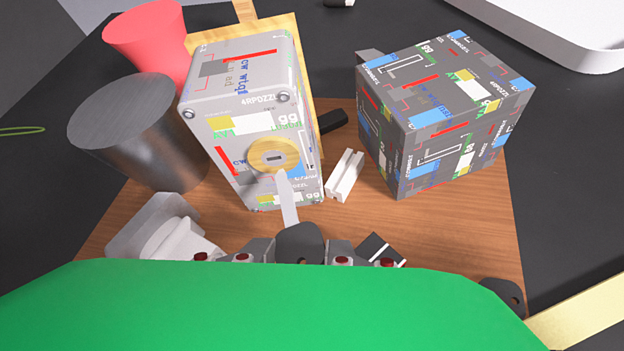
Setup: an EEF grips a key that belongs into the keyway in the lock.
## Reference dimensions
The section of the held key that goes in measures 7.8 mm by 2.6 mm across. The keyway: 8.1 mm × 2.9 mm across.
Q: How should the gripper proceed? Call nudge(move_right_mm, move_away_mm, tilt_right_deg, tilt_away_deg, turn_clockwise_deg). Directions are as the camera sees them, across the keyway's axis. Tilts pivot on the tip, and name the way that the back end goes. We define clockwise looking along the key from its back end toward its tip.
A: nudge(-4.1, 1.3, -9, 3, 7)
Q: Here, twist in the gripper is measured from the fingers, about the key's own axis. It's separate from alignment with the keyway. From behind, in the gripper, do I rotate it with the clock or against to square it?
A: with
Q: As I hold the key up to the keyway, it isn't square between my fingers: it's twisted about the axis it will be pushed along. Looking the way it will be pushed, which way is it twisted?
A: Counterclockwise
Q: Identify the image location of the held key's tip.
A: [281, 170]
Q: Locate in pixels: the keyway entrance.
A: [274, 158]
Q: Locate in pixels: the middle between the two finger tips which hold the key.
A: [300, 249]
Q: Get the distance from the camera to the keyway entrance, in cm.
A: 15.8 cm
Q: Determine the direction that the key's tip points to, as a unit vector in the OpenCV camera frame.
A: [-0.24, -0.76, 0.60]
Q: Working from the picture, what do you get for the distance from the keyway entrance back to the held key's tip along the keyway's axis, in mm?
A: 9.1
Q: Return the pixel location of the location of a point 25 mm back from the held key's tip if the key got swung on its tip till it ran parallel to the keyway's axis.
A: [281, 213]
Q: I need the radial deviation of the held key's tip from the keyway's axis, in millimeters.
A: 4.3
